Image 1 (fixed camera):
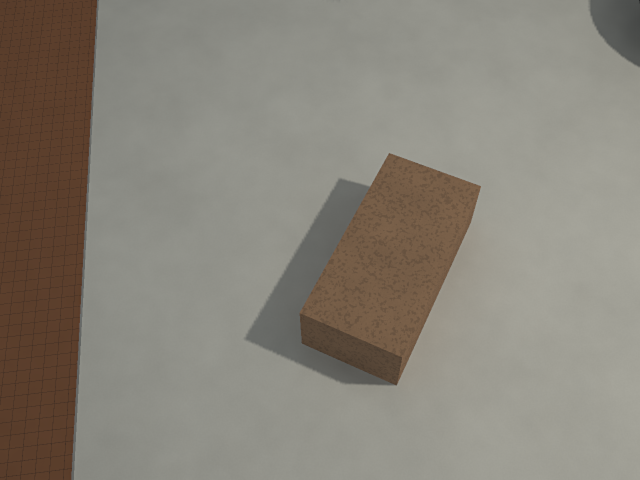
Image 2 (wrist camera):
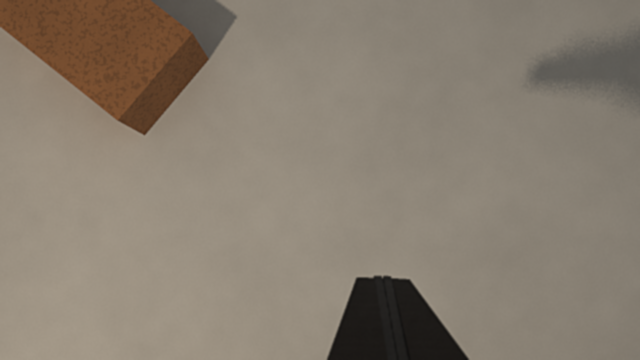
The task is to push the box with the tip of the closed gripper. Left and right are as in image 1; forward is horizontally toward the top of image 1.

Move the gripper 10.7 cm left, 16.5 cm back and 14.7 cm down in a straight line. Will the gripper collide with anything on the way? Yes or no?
Yes
